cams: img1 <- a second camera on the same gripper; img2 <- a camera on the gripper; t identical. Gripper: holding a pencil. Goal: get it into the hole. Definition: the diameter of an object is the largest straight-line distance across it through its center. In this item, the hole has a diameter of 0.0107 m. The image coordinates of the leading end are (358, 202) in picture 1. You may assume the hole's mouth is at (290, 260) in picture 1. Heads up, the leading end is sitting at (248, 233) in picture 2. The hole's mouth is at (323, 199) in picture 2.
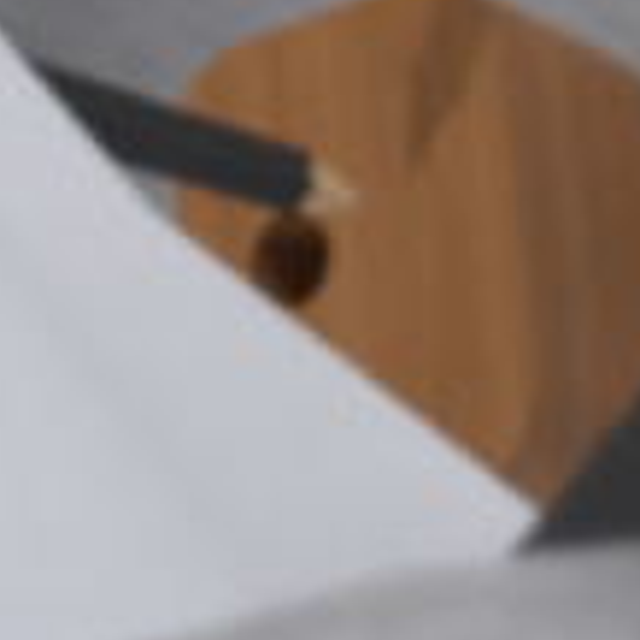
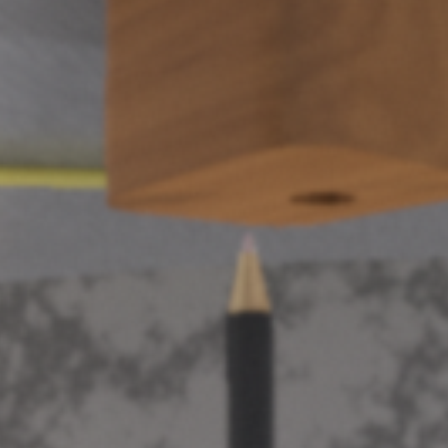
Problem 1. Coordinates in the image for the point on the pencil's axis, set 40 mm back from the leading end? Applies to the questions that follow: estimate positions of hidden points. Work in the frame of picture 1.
(91, 117)
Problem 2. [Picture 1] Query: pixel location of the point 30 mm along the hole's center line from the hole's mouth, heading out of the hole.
(103, 210)
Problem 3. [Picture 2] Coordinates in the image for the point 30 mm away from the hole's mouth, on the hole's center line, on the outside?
(325, 389)
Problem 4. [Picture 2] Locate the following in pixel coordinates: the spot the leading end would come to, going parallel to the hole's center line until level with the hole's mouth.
(247, 190)
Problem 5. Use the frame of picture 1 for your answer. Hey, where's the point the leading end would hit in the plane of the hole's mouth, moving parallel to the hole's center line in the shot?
(394, 213)
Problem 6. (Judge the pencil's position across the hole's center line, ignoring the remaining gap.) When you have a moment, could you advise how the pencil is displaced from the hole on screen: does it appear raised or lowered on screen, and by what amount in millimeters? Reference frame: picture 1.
Raised, 7.4 mm
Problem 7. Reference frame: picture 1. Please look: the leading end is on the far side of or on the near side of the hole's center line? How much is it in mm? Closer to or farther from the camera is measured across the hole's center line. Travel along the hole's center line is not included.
near side, 11.2 mm
